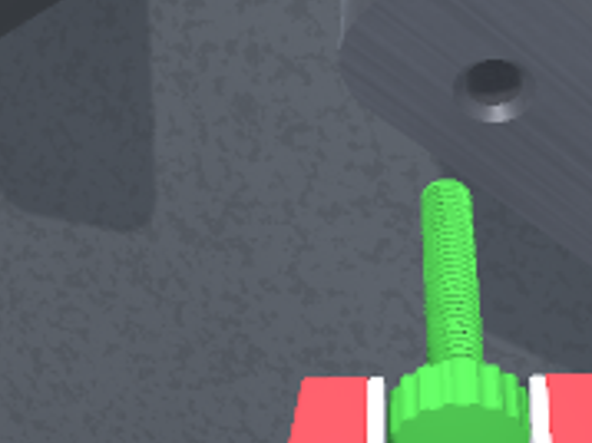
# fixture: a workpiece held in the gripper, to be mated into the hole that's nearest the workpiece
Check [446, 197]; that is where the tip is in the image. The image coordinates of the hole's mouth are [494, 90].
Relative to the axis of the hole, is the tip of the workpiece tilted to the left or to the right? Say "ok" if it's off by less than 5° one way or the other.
ok
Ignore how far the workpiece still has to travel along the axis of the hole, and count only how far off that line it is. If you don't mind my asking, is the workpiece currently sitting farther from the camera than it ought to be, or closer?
farther
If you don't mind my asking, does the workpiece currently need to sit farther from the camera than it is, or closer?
closer
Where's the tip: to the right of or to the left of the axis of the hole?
Left
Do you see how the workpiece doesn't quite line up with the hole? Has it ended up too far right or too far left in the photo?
It's ended up too far left.
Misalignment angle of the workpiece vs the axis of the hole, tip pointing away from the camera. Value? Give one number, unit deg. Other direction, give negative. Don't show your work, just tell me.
1.5
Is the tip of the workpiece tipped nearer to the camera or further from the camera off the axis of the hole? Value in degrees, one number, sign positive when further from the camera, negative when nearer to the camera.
1.5
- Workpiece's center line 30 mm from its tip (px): [457, 394]
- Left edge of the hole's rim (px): [464, 91]
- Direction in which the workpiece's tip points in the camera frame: [-0.03, -0.82, 0.57]
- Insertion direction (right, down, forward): [-0.01, -0.84, 0.54]
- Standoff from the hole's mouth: 5 mm
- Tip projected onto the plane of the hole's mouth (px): [445, 170]
